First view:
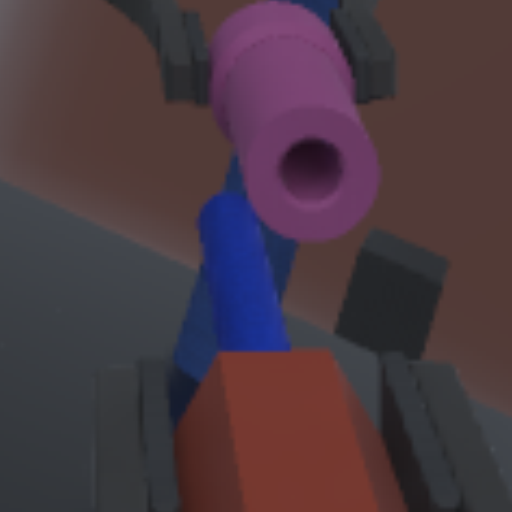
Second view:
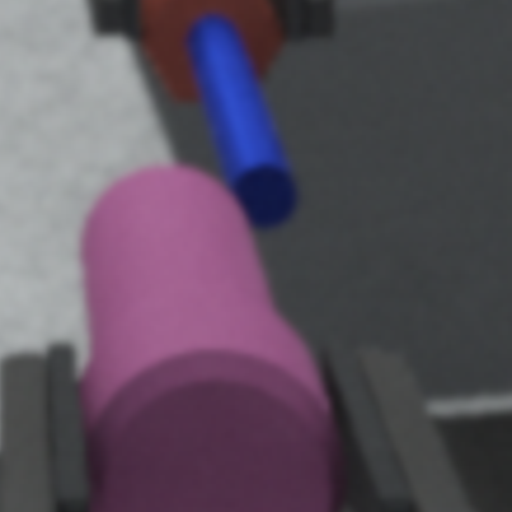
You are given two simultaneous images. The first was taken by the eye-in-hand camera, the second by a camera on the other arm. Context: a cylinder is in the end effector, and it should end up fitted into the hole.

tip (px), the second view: (264, 196)
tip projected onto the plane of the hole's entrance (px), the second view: (285, 253)
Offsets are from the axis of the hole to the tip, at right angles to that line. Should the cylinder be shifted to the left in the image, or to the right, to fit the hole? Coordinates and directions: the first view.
It should be shifted to the right.
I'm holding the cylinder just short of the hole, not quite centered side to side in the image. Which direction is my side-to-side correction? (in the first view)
Rightward.
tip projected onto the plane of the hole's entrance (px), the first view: (217, 178)
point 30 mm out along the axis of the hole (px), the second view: (134, 105)
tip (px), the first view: (227, 222)
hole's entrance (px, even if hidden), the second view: (165, 250)
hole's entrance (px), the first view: (311, 173)
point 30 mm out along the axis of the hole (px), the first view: (365, 319)
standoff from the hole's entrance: 10.4 mm
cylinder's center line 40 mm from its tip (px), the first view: (279, 464)
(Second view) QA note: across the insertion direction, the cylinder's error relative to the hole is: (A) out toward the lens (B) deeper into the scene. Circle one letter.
B
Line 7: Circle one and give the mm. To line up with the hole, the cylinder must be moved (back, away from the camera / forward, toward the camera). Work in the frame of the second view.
Forward, toward the camera, 3.0 mm
